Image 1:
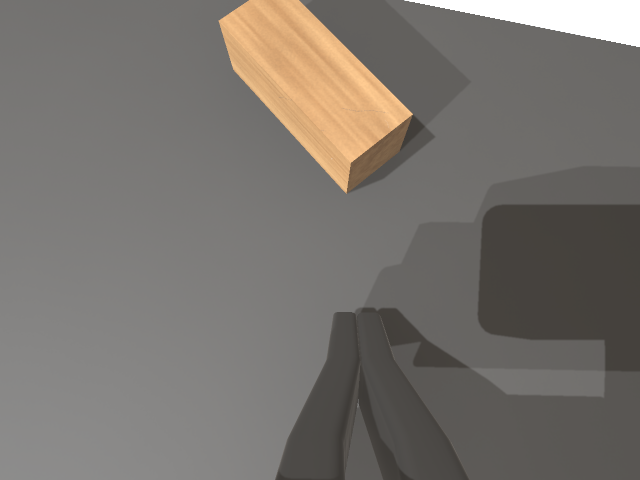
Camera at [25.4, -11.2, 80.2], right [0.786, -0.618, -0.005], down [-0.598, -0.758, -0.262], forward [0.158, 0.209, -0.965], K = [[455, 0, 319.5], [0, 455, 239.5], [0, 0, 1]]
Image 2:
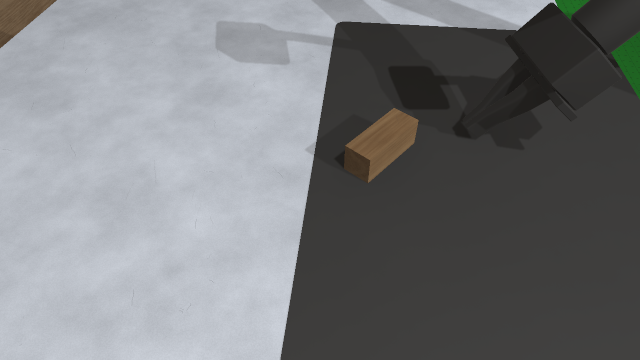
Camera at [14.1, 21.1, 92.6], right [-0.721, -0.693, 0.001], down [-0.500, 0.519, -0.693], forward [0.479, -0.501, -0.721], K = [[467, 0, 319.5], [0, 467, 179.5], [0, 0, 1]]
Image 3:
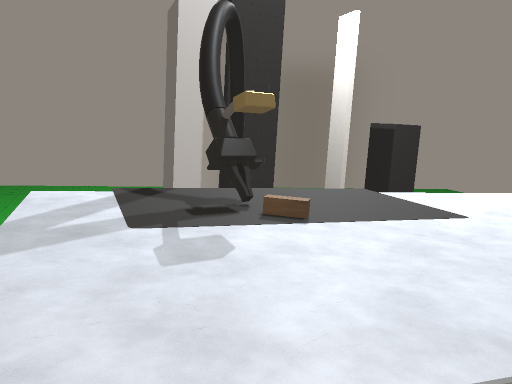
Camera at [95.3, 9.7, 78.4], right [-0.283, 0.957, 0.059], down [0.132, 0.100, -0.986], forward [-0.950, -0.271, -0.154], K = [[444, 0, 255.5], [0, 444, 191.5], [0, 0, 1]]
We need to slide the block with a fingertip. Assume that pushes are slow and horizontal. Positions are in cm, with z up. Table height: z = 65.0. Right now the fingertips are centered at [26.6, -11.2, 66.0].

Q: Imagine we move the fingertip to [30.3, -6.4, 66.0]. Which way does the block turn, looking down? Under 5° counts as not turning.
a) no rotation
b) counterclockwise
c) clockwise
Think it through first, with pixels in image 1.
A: The push goes from [355, 337] to [349, 154].
In image 1, it goes mostly up.
The center of mass is at [313, 89]. Projected to the push's height, it's at [313, 94].
The push's line passes right of the center of mass.
Pushing up, right of the center of mass, turns it counterclockwise.
Answer: b

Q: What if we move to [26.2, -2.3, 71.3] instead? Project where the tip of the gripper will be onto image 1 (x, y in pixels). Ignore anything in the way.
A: [116, 30]

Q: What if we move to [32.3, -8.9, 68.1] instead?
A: [461, 146]

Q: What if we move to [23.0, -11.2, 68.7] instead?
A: [243, 428]
